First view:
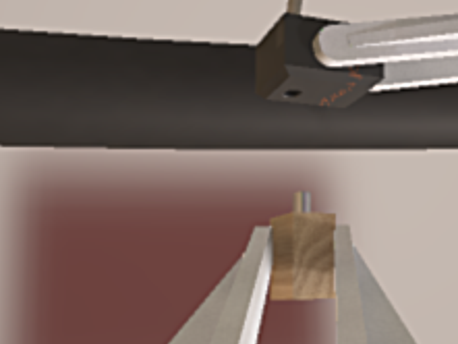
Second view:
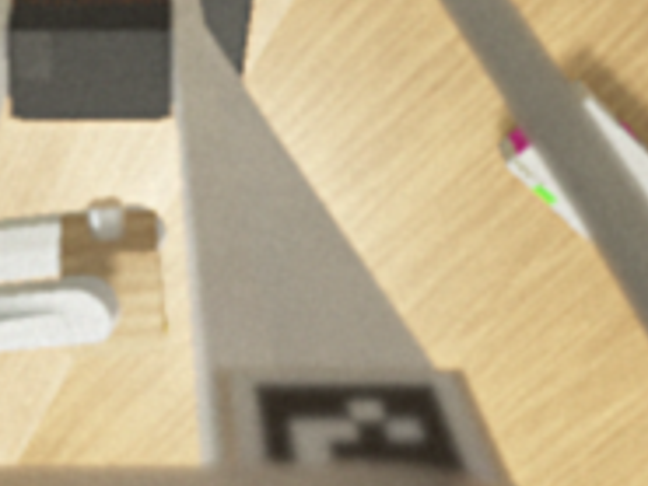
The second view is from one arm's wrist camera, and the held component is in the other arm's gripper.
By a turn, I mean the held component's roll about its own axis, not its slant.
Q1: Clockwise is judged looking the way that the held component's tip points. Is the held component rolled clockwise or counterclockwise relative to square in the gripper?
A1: clockwise
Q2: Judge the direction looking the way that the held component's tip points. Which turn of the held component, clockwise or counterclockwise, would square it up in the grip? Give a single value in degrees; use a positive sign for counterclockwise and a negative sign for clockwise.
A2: +24
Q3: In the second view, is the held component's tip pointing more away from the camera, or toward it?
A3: toward
